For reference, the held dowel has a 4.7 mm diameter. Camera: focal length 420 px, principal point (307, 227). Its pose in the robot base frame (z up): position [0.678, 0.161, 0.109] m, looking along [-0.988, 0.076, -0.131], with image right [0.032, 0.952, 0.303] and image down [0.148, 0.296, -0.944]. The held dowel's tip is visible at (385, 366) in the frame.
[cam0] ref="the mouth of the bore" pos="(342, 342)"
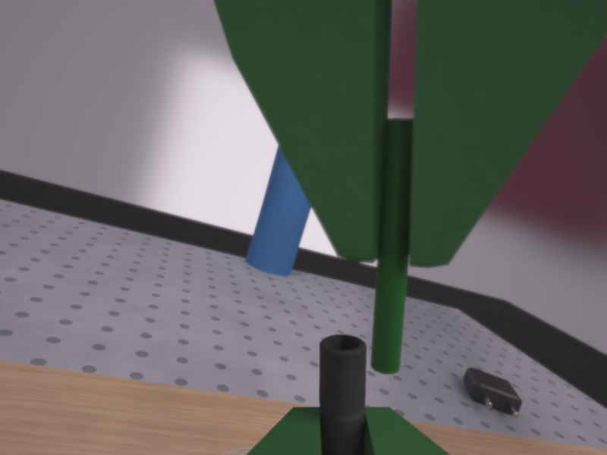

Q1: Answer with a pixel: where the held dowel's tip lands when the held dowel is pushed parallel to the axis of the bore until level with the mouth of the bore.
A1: (384, 374)
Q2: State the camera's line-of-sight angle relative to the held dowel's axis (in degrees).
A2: 60°
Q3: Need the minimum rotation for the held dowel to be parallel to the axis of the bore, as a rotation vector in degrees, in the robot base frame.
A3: [1, -4, -1]
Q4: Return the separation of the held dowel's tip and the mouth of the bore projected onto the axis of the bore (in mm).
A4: 1.4 mm
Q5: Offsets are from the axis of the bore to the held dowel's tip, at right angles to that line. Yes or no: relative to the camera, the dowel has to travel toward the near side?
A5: No
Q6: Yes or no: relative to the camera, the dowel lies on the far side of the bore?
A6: No
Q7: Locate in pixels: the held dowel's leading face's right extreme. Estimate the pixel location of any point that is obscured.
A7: (399, 367)
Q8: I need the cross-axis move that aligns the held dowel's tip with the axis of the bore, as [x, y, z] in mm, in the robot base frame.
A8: [-12.4, -5.1, -1.6]
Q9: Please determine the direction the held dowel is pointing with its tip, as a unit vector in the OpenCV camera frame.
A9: [-0.02, 0.98, 0.22]
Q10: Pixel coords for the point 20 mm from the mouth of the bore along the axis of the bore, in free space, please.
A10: (344, 239)
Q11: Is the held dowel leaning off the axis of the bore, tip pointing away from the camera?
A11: Yes
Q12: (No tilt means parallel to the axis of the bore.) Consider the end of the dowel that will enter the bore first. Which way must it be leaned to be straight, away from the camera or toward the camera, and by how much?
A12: Toward the camera, 4°
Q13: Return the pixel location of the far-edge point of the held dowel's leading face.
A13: (384, 358)
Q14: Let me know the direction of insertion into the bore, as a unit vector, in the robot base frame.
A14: [0.00, 0.30, -0.95]
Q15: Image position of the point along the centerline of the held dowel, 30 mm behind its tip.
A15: (398, 179)
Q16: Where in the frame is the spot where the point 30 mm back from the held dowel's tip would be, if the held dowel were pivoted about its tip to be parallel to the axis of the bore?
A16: (390, 178)
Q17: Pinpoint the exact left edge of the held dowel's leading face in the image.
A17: (370, 364)
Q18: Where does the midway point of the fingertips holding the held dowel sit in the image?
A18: (394, 259)
